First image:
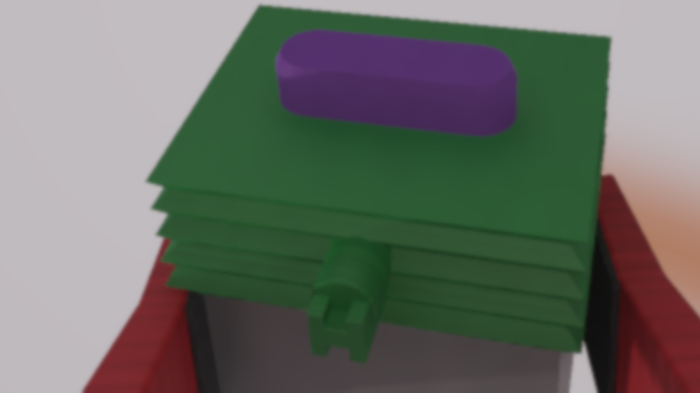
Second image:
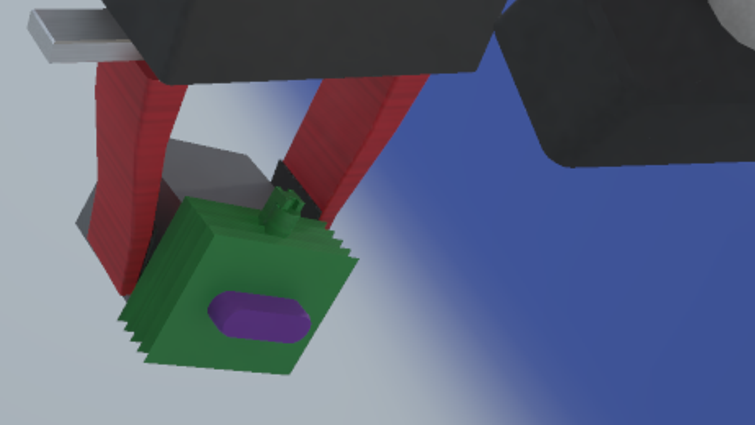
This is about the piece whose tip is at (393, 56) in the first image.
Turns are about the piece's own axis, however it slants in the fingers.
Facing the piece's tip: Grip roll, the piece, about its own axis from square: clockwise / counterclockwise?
Clockwise
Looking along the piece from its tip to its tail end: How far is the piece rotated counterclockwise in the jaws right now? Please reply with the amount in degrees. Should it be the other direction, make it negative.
-15
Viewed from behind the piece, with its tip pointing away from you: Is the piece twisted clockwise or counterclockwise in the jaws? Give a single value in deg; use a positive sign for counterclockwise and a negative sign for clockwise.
+15
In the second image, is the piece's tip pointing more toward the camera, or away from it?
Toward
